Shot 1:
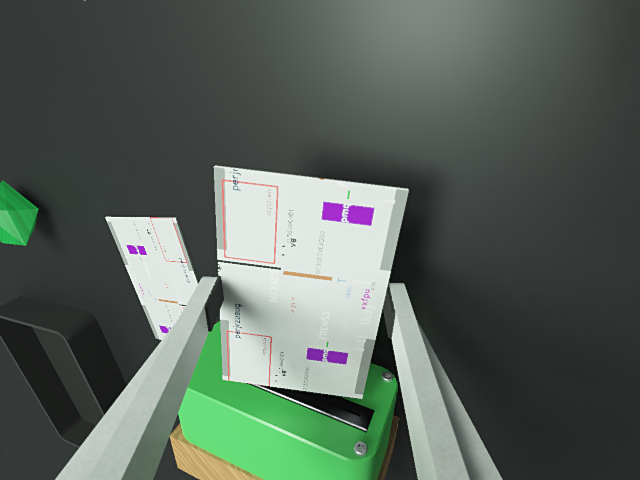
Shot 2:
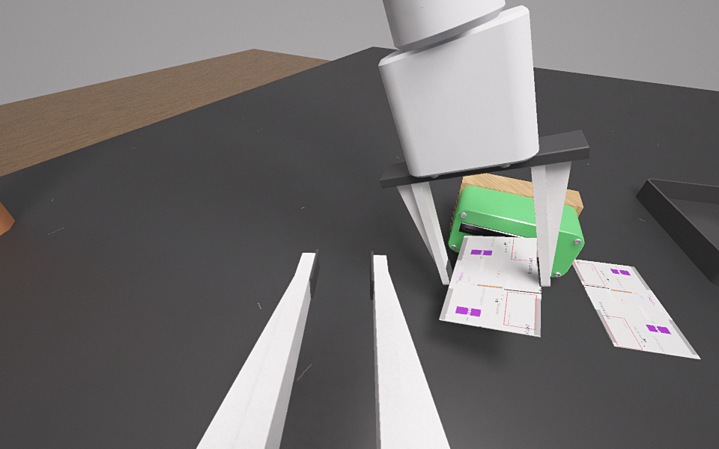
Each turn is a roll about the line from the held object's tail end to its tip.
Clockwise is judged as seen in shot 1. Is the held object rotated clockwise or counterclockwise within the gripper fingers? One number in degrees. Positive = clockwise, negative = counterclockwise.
+4

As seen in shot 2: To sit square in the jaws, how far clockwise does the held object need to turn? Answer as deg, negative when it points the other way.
-4

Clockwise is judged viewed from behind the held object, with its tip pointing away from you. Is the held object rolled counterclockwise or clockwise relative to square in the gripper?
clockwise
